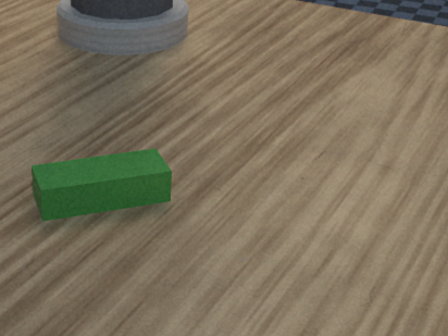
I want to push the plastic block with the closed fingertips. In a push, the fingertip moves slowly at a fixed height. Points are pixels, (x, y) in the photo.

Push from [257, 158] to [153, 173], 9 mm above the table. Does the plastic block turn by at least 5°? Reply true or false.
false
